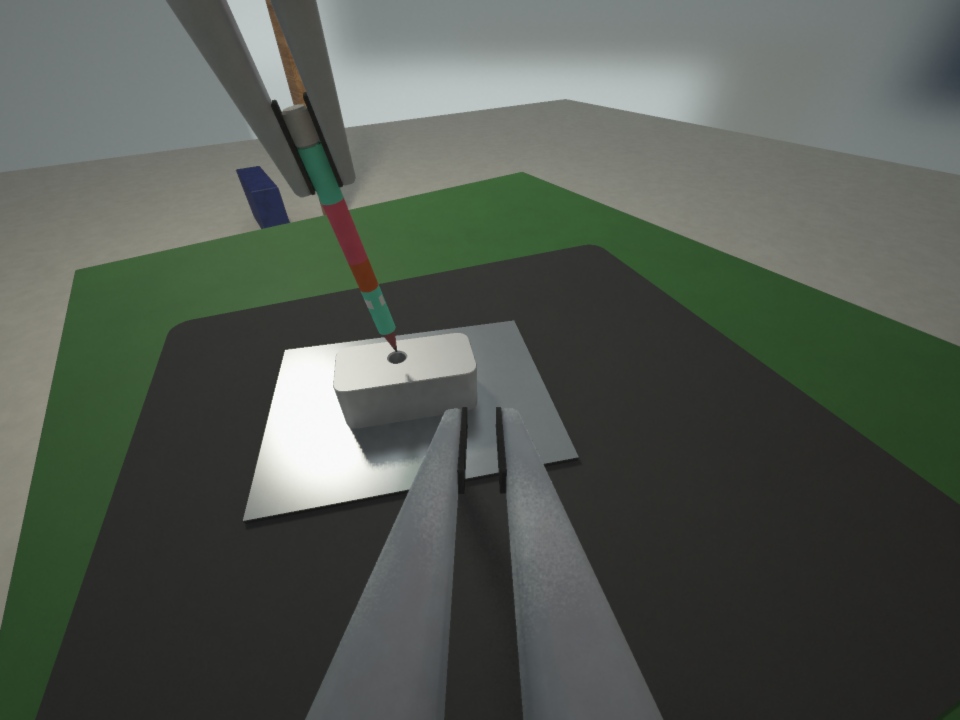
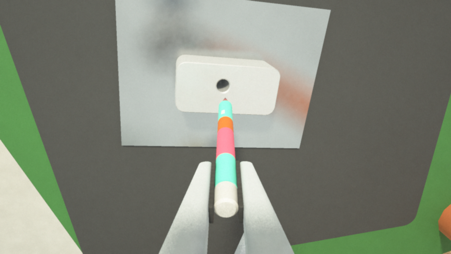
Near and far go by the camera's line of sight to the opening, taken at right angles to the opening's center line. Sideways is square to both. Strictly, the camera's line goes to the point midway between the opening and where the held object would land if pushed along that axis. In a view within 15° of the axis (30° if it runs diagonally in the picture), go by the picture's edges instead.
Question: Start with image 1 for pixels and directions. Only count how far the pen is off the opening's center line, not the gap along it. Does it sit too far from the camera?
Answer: No.
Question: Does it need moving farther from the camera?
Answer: Yes.
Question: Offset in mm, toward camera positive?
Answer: 7 mm
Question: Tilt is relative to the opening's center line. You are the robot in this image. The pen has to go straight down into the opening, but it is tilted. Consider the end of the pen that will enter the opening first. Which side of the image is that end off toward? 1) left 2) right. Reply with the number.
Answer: 2
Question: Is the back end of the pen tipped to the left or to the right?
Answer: left
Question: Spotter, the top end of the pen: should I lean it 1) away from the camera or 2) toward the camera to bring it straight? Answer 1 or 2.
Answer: 1
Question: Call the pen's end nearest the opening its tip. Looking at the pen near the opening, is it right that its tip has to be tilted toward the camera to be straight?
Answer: Yes
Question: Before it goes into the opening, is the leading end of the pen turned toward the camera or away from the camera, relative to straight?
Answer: away
